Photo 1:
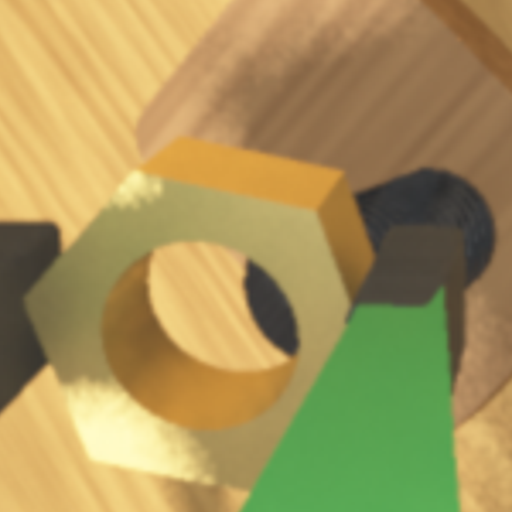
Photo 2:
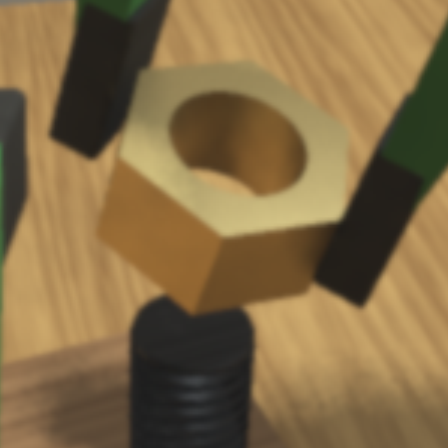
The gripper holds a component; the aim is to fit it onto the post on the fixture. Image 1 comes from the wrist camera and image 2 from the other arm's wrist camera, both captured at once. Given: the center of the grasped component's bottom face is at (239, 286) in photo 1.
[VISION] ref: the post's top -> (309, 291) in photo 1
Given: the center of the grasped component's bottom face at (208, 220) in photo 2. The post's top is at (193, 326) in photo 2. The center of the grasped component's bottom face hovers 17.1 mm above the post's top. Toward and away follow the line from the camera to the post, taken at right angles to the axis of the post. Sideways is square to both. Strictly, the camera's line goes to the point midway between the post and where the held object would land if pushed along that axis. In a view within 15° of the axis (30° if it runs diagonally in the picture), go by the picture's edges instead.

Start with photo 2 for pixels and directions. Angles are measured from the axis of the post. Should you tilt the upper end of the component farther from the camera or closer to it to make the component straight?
farther
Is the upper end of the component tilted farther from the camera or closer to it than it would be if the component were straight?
closer
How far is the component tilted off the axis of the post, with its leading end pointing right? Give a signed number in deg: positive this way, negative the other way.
-13
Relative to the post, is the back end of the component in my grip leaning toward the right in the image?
Yes
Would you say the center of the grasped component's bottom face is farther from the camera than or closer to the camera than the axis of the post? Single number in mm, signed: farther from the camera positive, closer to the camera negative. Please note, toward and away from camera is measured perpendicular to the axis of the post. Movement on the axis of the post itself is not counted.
4.0
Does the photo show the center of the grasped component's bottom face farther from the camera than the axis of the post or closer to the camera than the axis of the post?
Farther
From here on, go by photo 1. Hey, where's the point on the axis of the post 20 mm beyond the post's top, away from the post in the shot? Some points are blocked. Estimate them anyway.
(227, 329)
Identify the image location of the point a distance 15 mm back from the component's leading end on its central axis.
(205, 331)
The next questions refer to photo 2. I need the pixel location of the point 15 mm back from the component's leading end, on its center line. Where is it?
(234, 151)
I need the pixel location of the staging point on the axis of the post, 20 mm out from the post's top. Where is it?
(197, 220)
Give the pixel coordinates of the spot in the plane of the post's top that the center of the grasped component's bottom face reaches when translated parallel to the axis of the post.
(204, 309)
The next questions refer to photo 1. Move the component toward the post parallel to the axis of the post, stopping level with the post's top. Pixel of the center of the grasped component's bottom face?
(308, 257)
